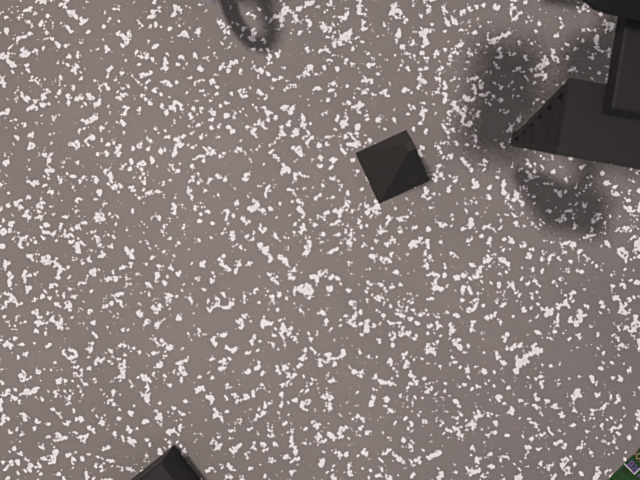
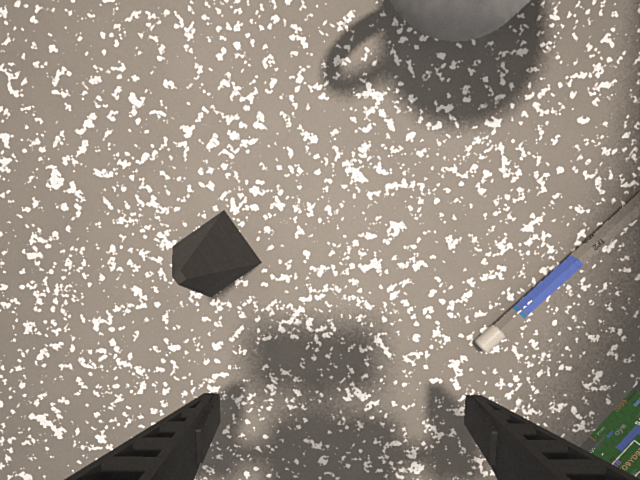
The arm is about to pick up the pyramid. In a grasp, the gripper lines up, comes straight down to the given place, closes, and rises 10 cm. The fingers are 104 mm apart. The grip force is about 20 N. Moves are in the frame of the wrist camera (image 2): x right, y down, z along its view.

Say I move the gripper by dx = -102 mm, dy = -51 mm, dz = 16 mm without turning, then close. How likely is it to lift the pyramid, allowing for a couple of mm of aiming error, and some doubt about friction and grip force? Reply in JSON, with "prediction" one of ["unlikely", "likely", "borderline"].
{"prediction": "borderline"}

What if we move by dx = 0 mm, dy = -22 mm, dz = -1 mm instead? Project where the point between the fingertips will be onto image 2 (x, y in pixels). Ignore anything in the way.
[342, 358]

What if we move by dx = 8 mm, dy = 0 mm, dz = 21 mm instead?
[355, 388]

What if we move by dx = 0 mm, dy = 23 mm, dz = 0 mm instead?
[342, 461]

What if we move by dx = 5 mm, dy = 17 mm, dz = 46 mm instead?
[345, 399]

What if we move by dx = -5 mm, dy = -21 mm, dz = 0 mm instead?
[331, 359]

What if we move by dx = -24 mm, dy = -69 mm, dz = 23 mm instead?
[291, 244]

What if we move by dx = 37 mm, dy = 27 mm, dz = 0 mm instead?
[427, 472]

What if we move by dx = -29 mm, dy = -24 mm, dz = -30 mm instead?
[263, 380]
